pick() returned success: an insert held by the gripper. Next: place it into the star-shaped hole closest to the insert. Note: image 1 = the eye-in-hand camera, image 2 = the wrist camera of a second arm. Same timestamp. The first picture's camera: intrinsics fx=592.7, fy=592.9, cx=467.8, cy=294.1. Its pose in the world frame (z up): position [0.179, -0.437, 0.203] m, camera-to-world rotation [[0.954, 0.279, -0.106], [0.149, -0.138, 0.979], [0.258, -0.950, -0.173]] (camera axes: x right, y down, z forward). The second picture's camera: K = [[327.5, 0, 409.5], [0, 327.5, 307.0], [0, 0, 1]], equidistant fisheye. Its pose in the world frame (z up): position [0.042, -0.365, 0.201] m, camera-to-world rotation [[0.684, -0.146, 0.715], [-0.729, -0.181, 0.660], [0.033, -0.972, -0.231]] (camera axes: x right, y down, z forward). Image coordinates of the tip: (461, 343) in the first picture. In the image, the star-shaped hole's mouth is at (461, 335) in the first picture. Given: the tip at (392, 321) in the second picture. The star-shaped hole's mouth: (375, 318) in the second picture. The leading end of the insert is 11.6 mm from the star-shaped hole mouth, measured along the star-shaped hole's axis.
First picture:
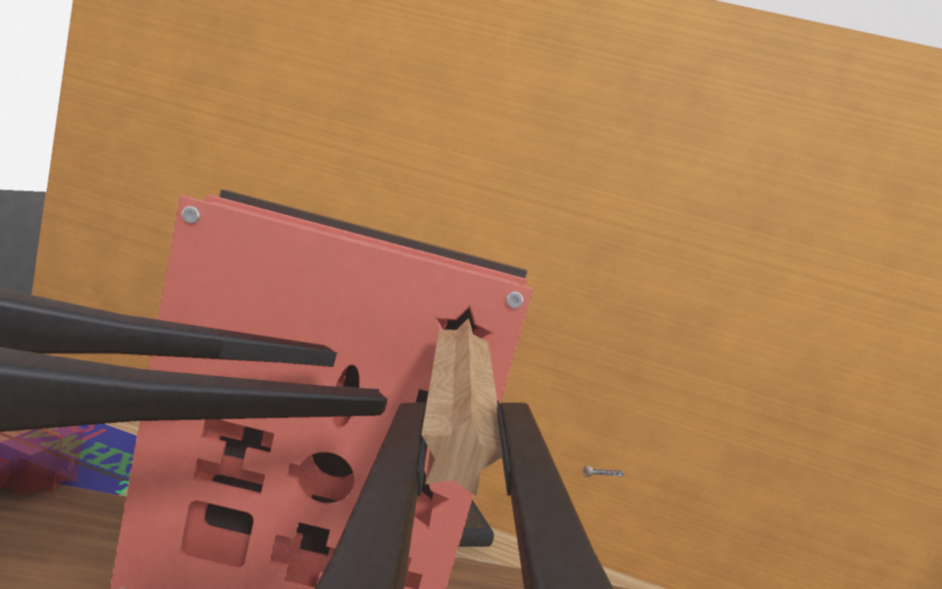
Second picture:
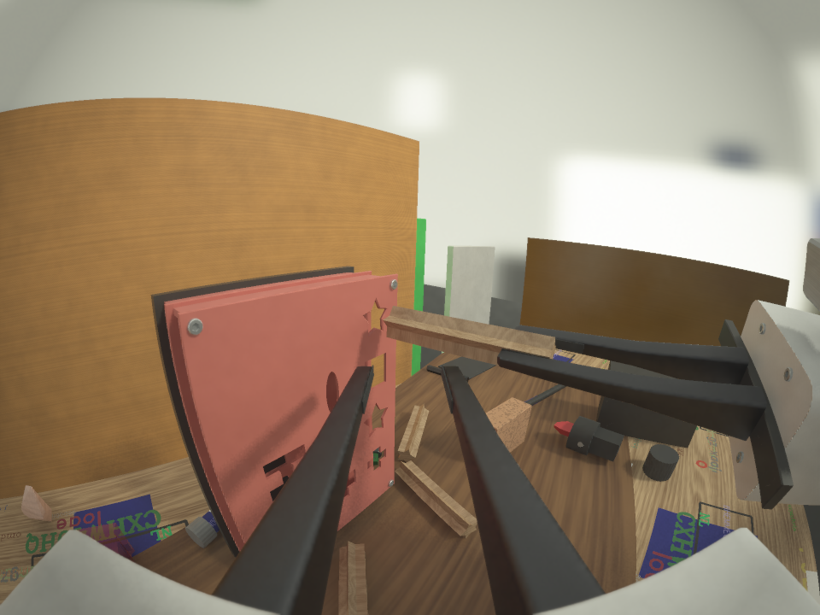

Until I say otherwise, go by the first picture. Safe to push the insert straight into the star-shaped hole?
Yes. It's lined up and straight, so guide it straight in.
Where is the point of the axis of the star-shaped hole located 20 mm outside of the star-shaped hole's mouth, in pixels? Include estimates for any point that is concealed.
(461, 350)
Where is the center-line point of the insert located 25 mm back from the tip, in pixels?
(461, 366)
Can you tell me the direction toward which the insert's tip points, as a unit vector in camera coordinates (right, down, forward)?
[-0.01, -0.19, 0.98]
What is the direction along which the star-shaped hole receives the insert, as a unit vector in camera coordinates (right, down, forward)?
[0.00, -0.18, 0.98]
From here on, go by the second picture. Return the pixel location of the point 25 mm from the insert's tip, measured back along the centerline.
(432, 331)
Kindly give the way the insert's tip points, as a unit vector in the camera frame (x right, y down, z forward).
[-0.83, -0.16, 0.53]
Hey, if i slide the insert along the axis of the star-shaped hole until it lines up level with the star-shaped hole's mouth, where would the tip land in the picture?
(375, 318)
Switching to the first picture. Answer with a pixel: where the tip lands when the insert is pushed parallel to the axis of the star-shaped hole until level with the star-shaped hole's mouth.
(461, 335)
